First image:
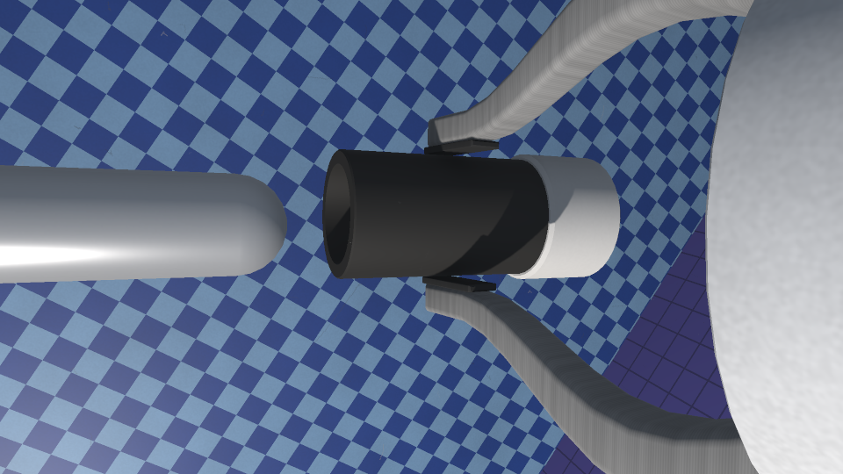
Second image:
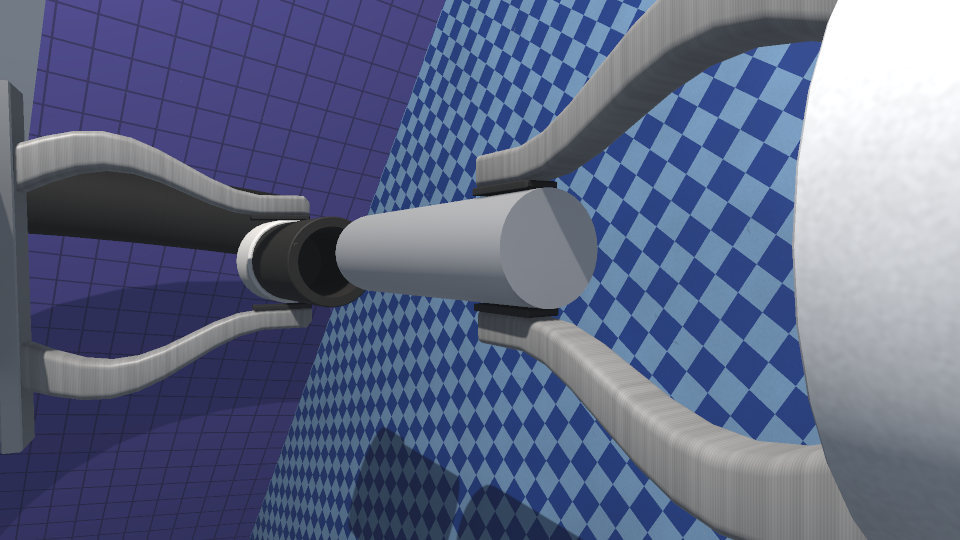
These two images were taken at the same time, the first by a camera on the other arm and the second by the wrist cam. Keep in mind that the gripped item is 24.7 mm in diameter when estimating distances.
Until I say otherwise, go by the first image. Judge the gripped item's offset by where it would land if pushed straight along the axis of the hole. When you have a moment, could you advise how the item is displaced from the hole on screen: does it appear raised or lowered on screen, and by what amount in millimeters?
Lowered, 2.8 mm
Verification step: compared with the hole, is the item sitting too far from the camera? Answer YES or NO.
YES
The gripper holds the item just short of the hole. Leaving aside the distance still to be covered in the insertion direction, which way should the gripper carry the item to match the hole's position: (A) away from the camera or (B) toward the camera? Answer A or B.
B
